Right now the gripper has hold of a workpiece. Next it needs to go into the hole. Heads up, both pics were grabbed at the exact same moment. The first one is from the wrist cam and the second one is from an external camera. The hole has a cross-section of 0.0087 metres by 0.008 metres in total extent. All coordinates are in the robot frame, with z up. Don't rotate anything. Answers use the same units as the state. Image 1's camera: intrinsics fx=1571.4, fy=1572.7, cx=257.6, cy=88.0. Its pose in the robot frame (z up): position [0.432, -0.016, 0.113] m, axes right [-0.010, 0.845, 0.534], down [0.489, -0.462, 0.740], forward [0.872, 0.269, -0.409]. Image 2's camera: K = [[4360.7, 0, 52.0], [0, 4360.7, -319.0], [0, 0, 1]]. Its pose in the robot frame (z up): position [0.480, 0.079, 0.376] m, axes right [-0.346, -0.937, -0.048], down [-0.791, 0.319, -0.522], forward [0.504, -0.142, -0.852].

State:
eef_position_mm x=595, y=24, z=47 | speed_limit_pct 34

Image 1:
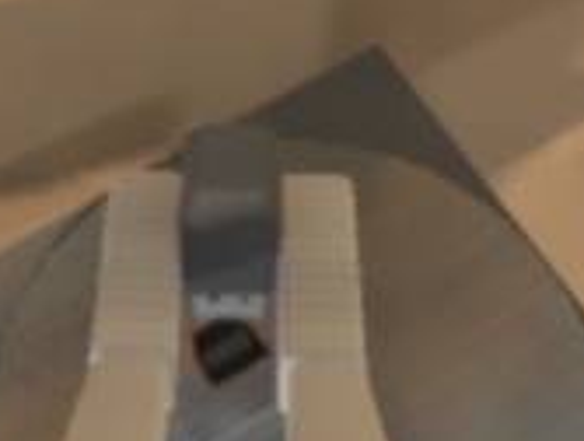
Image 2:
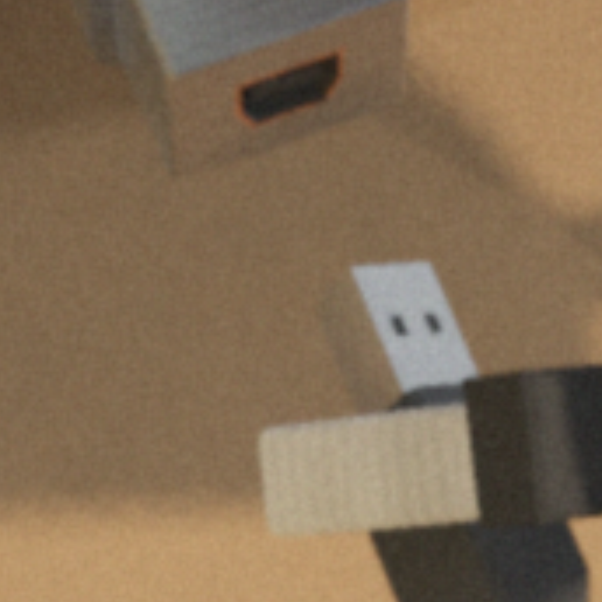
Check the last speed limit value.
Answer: 34%

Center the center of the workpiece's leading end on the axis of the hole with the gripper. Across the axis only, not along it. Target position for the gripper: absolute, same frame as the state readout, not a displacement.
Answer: x=595, y=23, z=47
